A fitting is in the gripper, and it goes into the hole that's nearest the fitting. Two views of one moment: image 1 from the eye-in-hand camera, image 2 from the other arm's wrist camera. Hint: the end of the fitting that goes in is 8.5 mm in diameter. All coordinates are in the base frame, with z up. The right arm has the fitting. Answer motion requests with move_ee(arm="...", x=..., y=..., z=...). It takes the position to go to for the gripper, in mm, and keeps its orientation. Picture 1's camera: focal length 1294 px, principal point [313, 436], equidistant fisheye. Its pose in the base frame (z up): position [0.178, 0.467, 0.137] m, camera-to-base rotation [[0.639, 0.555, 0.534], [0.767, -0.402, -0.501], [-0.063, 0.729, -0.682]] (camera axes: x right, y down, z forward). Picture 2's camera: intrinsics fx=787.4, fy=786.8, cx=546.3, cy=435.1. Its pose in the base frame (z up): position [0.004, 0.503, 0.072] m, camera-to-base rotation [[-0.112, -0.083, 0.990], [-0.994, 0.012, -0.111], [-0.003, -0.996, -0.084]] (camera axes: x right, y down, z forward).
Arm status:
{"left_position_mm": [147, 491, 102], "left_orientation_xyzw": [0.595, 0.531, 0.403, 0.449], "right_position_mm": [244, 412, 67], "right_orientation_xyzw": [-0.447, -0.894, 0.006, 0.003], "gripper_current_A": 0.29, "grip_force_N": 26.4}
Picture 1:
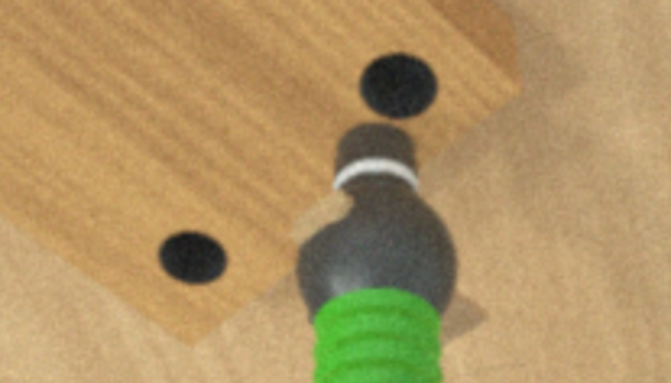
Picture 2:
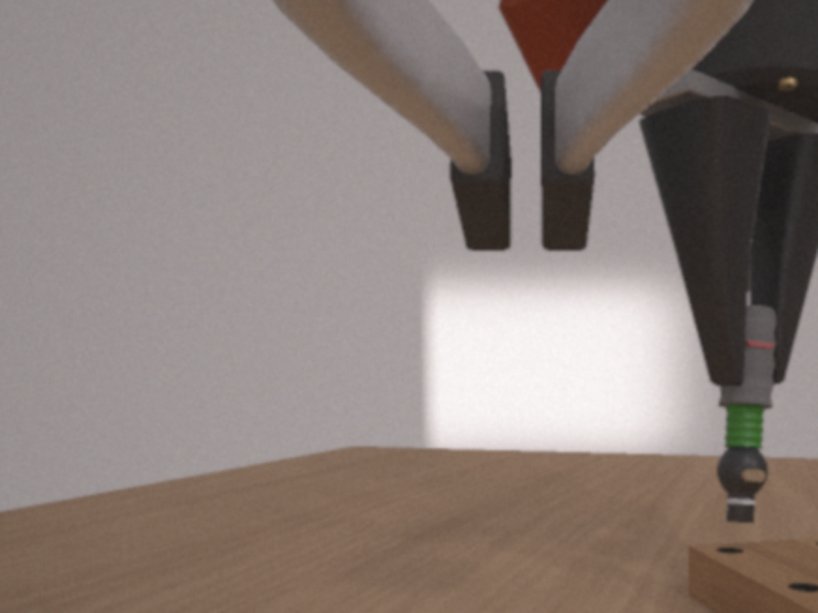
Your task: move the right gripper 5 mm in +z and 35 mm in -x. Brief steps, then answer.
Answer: Now at [244, 412, 67]
Move by [-35, 0, 5]
x: 244 - 35 = 209
y: 412 + 0 = 412
z: 67 + 5 = 72
So: move_ee(arm="right", x=209, y=412, z=72)

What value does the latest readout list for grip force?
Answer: 26.4 N

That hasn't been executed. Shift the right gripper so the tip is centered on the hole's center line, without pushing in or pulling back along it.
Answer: move_ee(arm="right", x=243, y=415, z=67)
